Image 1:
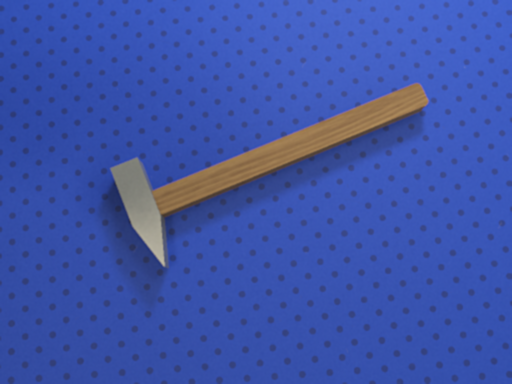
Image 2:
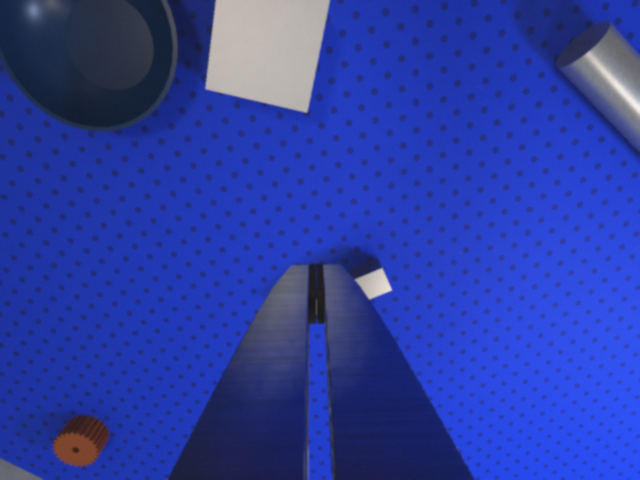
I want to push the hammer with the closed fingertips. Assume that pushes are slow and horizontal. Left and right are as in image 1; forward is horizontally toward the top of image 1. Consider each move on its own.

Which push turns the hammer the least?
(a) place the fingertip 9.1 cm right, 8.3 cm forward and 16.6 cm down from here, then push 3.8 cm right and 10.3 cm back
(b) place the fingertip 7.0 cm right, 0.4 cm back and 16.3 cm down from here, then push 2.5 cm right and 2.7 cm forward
(b)
